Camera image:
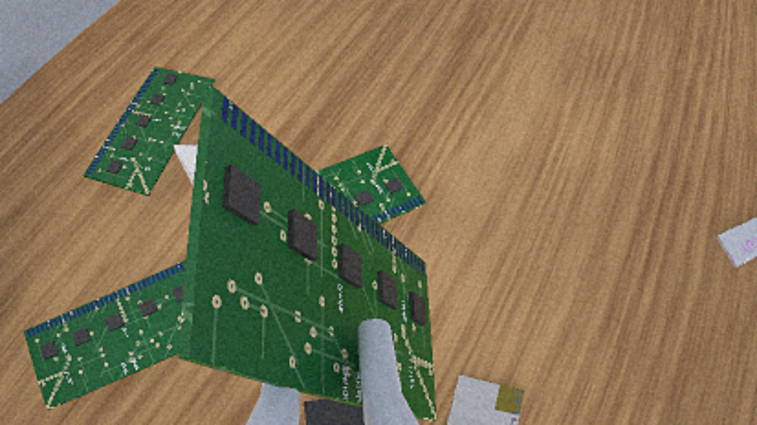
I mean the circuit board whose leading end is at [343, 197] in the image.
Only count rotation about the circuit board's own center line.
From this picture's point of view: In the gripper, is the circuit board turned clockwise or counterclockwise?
Counterclockwise
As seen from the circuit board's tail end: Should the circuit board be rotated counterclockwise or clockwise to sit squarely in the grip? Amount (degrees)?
Clockwise, 29 degrees
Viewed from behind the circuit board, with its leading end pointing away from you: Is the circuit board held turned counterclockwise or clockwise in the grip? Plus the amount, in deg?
Counterclockwise, 29 degrees
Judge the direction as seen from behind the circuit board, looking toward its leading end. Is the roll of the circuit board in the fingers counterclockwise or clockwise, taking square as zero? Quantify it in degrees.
Counterclockwise, 29 degrees
